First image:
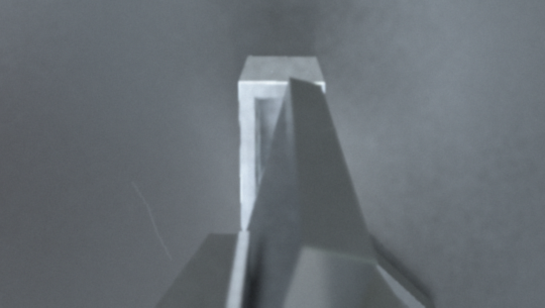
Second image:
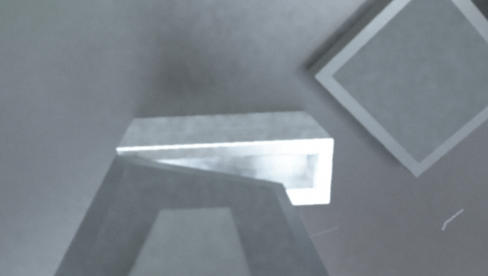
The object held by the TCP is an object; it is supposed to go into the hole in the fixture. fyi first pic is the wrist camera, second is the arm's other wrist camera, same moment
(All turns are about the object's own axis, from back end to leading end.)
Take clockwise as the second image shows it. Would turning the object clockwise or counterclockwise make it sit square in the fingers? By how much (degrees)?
Counterclockwise, 14 degrees
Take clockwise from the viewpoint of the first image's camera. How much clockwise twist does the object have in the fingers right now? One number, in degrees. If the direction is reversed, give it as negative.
14
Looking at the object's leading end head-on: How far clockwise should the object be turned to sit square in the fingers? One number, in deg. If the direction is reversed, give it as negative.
14
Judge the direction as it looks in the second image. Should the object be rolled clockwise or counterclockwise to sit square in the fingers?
Counterclockwise
